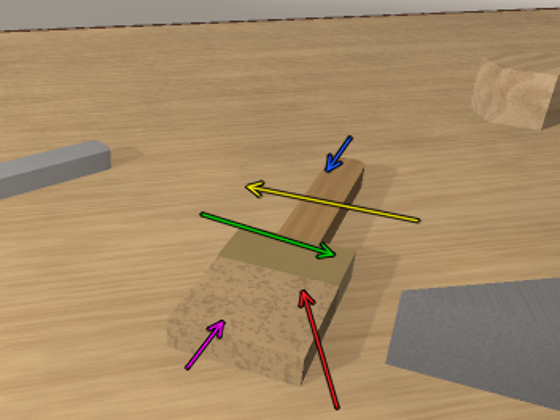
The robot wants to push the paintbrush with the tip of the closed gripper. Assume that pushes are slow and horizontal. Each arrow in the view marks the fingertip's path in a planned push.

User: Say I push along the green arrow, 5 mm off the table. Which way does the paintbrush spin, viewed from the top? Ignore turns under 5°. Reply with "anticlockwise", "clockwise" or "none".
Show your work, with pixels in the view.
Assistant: The push goes from [202, 214] to [332, 254].
In the view, it goes mostly right.
The center of mass is at [291, 257].
The push's line passes above the center of mass.
Pushing right, above the center of mass, turns it clockwise.
Answer: clockwise
